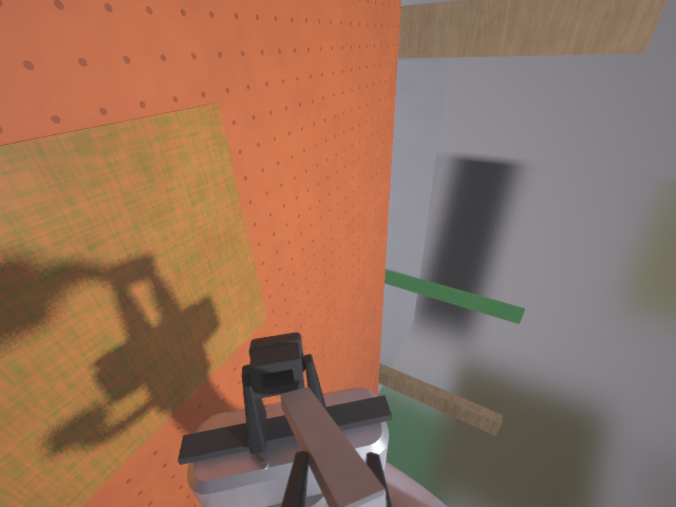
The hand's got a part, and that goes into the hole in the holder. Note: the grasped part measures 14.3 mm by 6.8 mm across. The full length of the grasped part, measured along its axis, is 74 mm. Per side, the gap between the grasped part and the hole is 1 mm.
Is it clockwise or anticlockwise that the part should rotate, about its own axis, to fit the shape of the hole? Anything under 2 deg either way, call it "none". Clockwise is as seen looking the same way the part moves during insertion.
anticlockwise
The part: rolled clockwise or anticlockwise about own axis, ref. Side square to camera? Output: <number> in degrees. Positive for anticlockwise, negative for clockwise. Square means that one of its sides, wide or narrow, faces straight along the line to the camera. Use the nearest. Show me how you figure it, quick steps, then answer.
Across its tip, its midline runs from x=282, y=399 to x=307, y=393
Square to the camera, that would run from x=283, y=404 to x=305, y=388
So it's rolled about 25° clockwise
Answer: -25
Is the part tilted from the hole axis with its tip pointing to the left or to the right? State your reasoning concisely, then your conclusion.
Tip at x=294, y=396
50 mm back along its center line: x=332, y=459
If it were straight, that would be at x=301, y=494
The difference has a component of 32.9 px to the right
At about 2.93 px/mm, that's 32.9 / 2.93 = 11.2 mm
Its back end leans asin(11.2 / 50) = 13° that way, so its tip points to the left
Answer: left
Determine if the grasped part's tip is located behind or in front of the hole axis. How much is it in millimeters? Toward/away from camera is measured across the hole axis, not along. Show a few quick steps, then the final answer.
Tip at x=294, y=396, hole at x=277, y=379
Gap along the axis ≈ 6.4 mm
Pushed straight in, it lands at x=294, y=388
Its miss has a component of 10.3 px away from the viewer
Scale that way ≈ 1.72 px/mm
Offset = 10.3 / 1.72 = 6.0 mm
Answer: 6.0 mm behind
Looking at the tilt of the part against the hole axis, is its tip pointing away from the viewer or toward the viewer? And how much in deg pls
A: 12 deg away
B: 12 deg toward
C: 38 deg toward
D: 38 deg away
A
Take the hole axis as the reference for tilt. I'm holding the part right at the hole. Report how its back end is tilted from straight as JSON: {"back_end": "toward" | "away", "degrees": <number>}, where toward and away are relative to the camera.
{"back_end": "toward", "degrees": 12}
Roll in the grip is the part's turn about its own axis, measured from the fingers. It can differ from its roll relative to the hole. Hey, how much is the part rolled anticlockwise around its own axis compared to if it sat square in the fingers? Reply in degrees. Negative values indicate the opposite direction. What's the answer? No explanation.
5
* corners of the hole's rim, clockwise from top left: x=259, y=374, x=292, y=368, x=294, y=383, x=262, y=389
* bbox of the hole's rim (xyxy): [259, 368, 294, 389]
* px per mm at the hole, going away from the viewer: 1.7
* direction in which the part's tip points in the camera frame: [-0.39, -0.01, 0.92]
